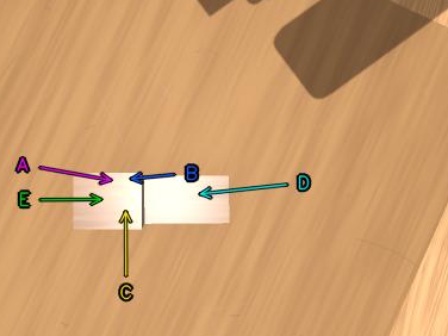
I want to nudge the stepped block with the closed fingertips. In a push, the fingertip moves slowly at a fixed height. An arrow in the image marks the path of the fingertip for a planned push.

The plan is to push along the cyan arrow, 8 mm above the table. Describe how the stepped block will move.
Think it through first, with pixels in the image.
The push goes from [286, 184] to [200, 193].
In the image, it goes mostly left.
The center of mass is at [130, 200].
The push's line passes through the center of mass.
Pushing left, through the center of mass, slides it with almost no turn.
Answer: It slides along with almost no turn.
